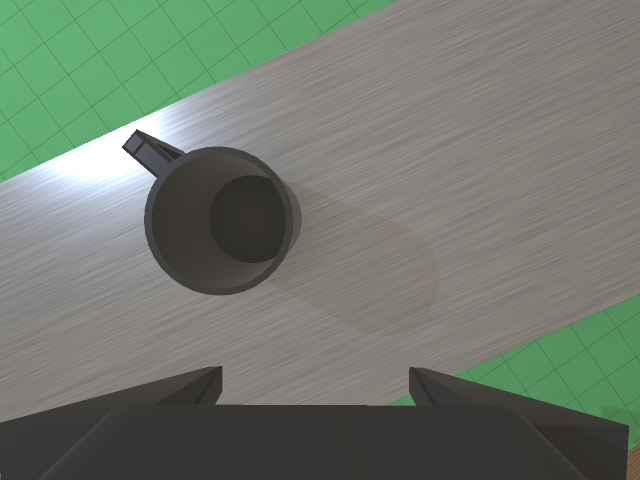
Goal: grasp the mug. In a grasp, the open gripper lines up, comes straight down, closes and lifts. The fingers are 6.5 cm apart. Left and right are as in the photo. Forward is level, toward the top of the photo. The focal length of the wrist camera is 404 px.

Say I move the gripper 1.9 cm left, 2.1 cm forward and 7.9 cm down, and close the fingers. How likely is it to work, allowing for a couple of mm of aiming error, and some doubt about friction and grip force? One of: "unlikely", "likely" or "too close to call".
unlikely

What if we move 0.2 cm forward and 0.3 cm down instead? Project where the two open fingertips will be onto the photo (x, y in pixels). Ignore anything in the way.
[224, 369] and [406, 370]

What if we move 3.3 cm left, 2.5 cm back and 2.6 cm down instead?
[158, 410] and [314, 411]
